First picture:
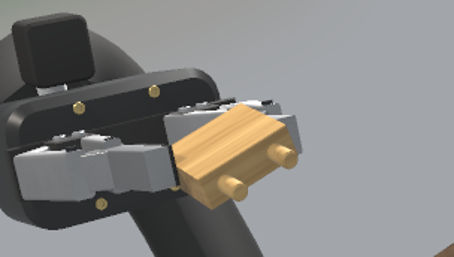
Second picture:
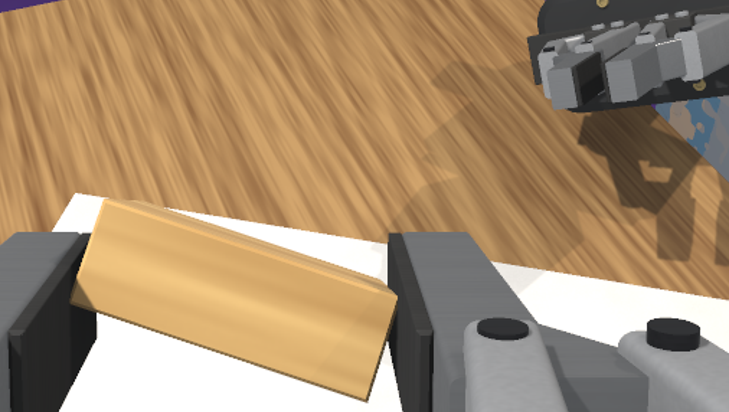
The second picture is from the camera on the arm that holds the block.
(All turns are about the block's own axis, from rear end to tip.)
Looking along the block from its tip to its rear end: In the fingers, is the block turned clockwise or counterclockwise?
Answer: counterclockwise
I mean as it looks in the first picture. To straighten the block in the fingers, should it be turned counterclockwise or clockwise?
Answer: clockwise
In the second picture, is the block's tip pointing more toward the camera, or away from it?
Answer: away
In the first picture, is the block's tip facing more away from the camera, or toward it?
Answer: toward
